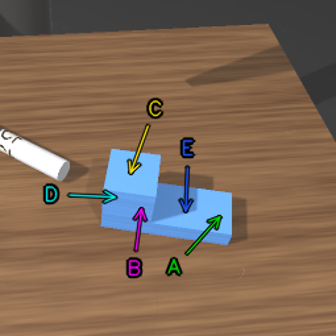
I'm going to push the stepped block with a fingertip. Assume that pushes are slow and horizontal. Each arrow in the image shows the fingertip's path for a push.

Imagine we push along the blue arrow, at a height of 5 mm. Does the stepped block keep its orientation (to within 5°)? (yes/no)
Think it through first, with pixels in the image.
The push goes from (187, 167) to (185, 210).
In the image, it goes mostly down.
The center of mass is at (150, 199). Projected to the push's height, it's at (148, 208).
The push's line passes right of the center of mass.
Pushing down, right of the center of mass, turns it clockwise.
Answer: no
